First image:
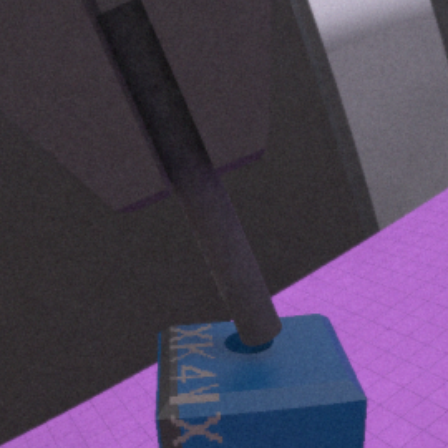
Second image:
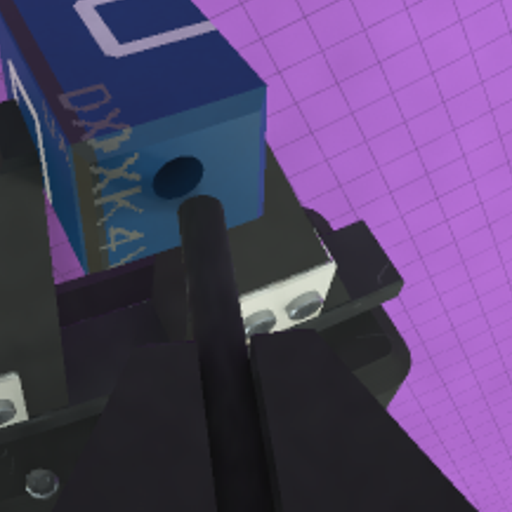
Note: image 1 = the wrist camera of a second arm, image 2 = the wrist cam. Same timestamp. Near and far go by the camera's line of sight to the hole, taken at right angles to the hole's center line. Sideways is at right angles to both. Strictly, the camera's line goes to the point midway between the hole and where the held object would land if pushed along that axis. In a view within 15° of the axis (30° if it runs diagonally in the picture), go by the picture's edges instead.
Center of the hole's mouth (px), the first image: [248, 341]
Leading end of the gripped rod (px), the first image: [261, 332]
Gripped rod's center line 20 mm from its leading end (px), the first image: [176, 135]
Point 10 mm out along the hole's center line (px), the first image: [244, 246]
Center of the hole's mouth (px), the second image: [178, 177]
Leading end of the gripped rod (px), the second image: [200, 211]
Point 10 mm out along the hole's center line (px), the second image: [228, 253]
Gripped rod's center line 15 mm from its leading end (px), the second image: [220, 347]
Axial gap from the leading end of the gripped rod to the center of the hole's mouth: 2 mm
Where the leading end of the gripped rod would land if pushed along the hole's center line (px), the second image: [189, 195]
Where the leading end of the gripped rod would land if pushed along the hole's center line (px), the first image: [262, 353]
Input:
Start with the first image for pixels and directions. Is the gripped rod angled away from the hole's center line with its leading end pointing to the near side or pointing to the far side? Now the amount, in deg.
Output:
2° to the far side
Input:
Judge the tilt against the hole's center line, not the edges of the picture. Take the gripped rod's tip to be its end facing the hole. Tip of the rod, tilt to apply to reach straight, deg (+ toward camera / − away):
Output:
2°
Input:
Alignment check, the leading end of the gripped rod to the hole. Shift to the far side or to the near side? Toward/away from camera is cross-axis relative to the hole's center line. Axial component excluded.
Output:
Far side
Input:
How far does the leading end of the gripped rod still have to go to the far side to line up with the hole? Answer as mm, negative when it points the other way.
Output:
+2
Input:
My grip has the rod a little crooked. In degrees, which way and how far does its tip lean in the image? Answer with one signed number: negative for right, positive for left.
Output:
-18°
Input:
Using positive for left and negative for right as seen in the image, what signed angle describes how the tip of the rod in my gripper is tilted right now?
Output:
-18°
